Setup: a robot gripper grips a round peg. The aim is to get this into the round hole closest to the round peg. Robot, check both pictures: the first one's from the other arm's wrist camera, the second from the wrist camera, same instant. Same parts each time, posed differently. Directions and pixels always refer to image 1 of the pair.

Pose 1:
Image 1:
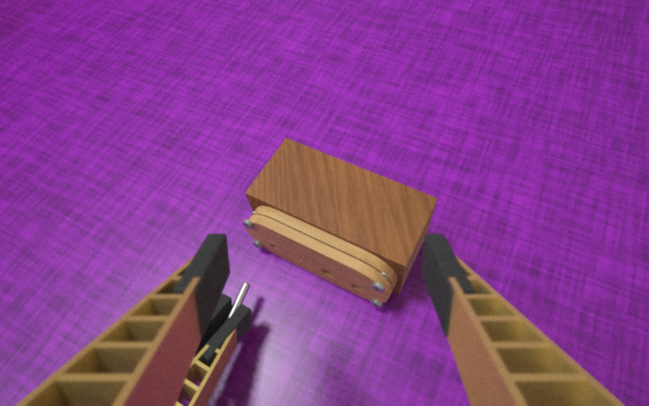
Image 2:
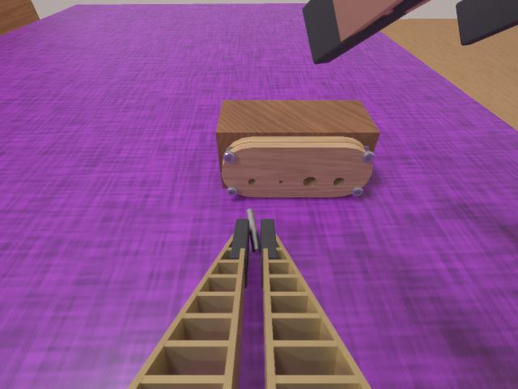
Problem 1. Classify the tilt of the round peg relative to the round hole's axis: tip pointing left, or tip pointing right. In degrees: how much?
8° left
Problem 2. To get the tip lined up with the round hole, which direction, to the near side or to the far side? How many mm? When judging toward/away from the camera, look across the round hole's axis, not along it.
1.1 mm to the far side
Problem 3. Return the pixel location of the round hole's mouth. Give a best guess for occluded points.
[274, 246]
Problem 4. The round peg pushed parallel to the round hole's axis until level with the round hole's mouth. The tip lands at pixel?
[272, 245]

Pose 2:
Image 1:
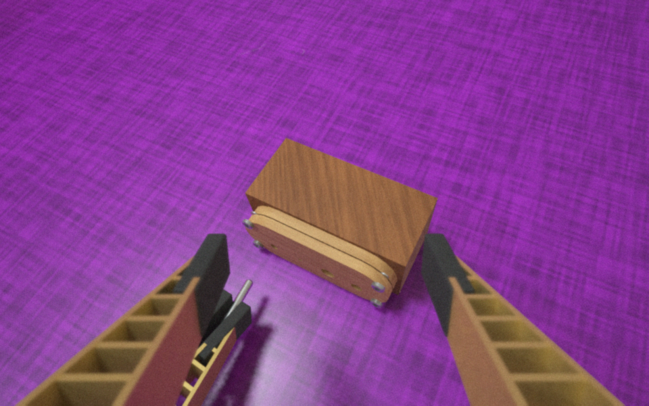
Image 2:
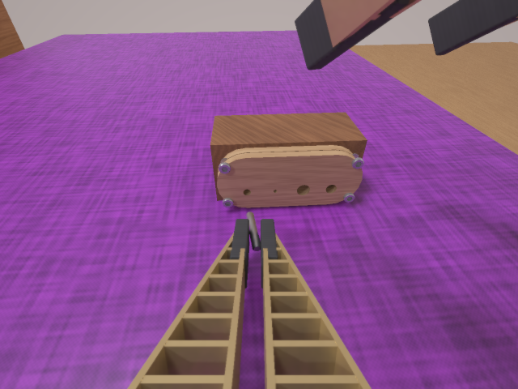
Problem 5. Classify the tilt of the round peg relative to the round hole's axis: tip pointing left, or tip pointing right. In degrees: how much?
2° left
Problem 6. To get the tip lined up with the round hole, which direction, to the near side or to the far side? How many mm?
3.5 mm to the far side
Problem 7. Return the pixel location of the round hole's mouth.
[274, 246]
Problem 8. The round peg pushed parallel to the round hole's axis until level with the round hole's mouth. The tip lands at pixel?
[274, 244]

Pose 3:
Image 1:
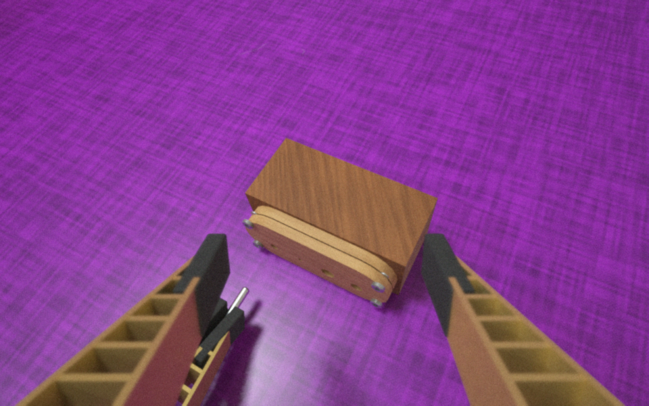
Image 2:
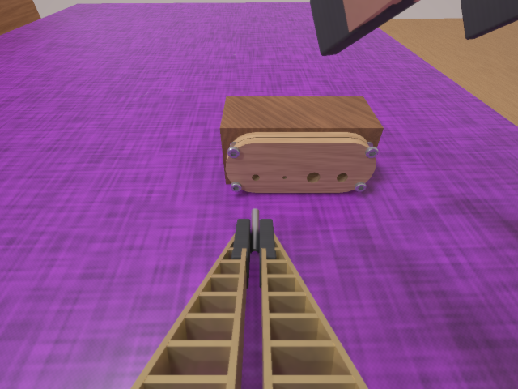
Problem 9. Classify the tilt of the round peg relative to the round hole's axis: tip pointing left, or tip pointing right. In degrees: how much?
0°
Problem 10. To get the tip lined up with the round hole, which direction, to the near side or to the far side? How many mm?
0.0 mm
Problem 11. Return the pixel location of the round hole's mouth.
[274, 246]
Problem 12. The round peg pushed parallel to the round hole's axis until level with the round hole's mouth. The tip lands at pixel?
[274, 246]

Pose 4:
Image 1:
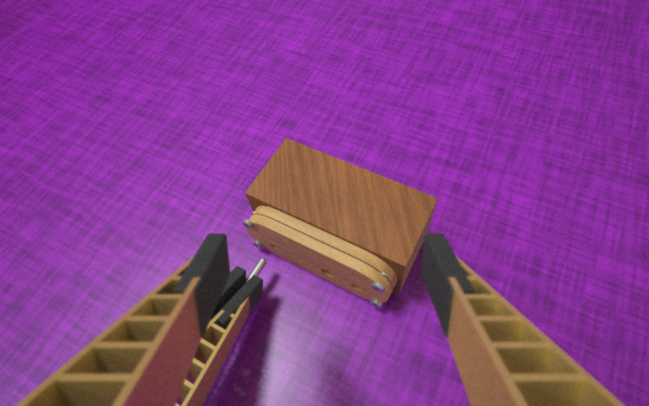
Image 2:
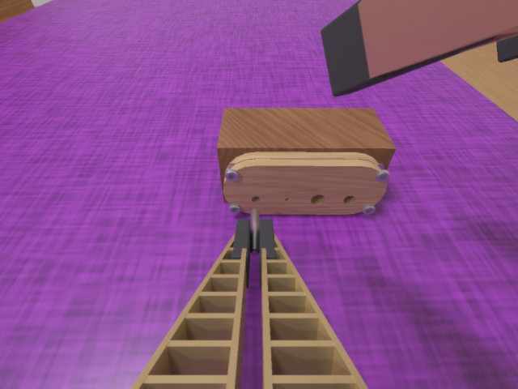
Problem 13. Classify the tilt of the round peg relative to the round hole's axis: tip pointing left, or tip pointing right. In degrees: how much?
0°
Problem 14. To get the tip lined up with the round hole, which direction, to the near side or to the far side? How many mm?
1.3 mm to the far side
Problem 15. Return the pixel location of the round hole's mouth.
[274, 246]
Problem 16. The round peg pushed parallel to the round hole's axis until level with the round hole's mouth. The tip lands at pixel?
[273, 245]
